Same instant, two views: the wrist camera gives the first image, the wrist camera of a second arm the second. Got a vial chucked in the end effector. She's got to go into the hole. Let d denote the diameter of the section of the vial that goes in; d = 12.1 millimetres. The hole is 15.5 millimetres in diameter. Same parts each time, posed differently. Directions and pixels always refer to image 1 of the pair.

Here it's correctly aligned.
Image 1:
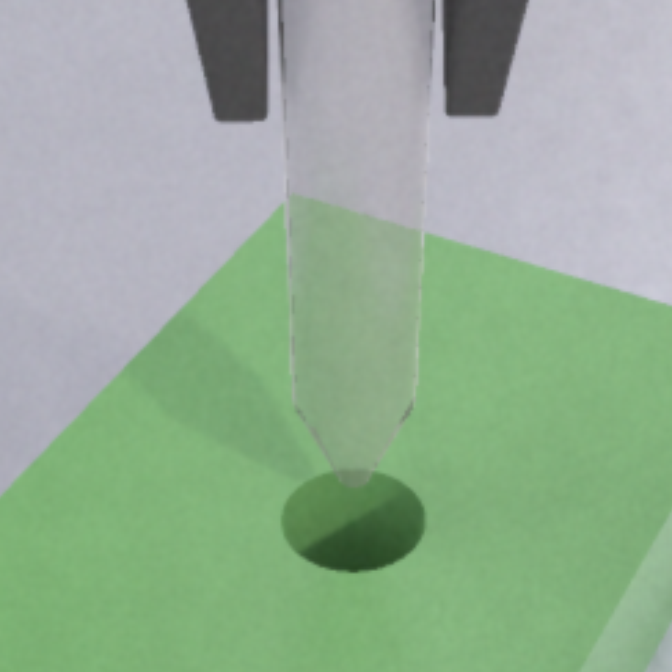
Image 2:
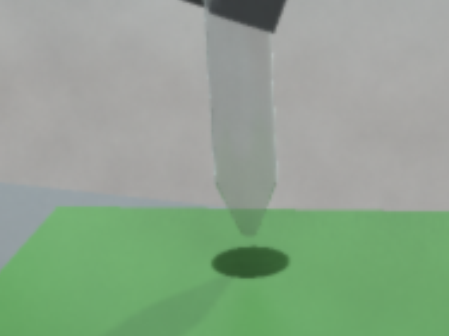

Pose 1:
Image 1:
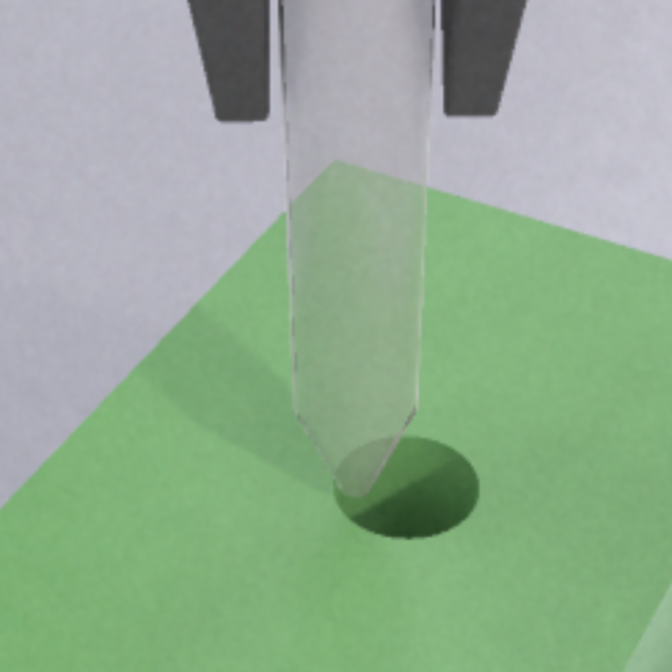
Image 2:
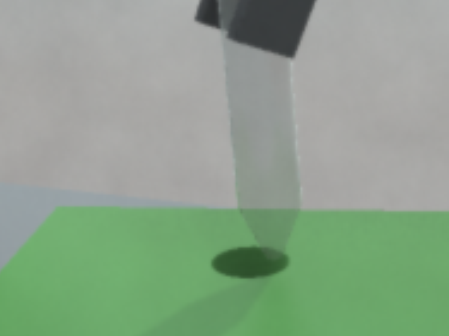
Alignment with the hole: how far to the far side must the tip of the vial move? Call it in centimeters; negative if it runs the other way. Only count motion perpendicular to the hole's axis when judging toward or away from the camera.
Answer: +0.3
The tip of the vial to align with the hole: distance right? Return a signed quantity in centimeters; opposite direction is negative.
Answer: +0.5
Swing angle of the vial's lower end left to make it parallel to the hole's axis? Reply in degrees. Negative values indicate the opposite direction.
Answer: +1
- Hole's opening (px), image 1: (406, 485)
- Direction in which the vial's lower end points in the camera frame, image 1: [0.04, 0.64, 0.77]
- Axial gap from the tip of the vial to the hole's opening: 0.3 cm

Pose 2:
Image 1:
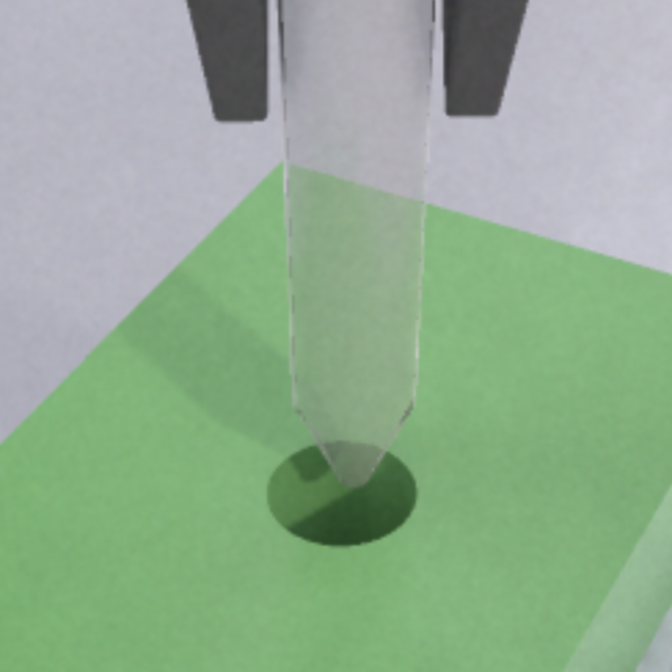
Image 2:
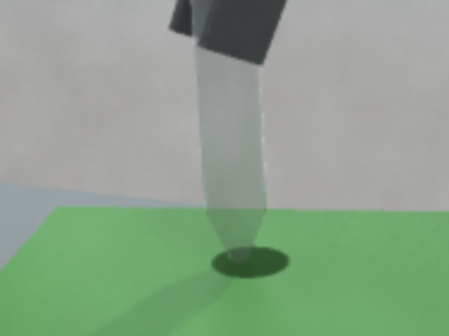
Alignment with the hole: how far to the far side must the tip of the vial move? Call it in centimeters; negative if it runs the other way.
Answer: -0.2
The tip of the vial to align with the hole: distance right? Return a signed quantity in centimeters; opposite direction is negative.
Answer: -0.1
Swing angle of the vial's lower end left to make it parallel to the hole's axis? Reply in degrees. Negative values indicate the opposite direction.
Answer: 0
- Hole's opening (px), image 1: (341, 492)
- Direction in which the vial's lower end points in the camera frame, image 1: [0.04, 0.61, 0.79]
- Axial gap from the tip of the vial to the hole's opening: 0.0 cm

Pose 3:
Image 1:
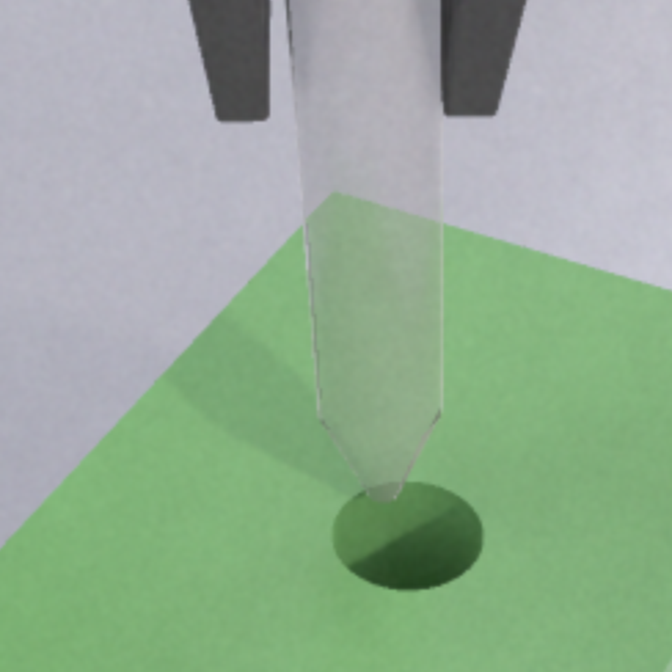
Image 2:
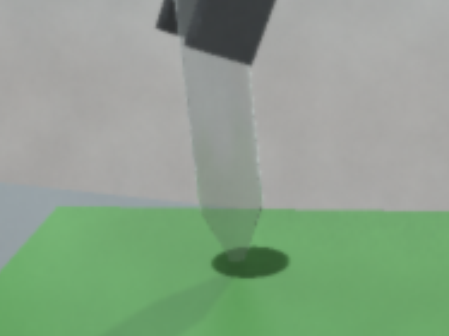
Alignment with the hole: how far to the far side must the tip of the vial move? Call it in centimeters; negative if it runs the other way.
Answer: -0.3
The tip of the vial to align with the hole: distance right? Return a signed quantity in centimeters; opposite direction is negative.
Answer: +0.3
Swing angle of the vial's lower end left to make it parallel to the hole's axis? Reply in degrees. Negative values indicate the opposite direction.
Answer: +3
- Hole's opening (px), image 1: (407, 534)
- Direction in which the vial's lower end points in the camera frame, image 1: [0.08, 0.66, 0.75]
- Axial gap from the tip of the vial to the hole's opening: 0.2 cm
